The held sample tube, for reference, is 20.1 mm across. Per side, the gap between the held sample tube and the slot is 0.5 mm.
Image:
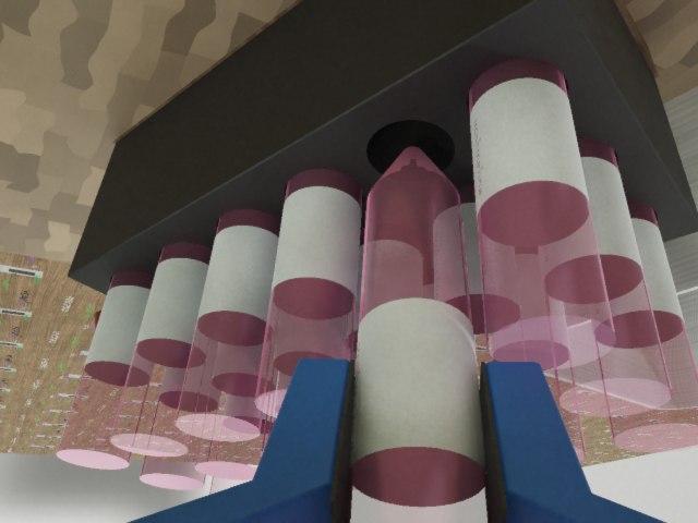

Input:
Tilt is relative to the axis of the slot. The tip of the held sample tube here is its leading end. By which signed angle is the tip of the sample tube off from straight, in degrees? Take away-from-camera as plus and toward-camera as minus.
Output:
+10°
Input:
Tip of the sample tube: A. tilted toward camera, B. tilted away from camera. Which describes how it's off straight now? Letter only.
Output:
B
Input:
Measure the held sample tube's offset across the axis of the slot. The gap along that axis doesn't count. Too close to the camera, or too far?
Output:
Too close.
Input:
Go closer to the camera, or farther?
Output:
Farther.
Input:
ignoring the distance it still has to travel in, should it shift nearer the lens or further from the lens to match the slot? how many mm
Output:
further from the lens, 1.2 mm
